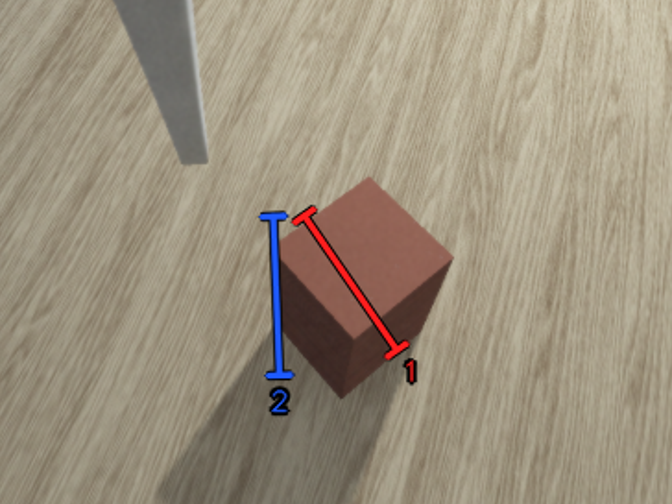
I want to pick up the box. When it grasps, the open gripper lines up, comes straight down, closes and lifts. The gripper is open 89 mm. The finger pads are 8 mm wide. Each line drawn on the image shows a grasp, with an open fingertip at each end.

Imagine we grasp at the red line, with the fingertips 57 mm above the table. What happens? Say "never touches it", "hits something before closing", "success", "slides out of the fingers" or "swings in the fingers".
success
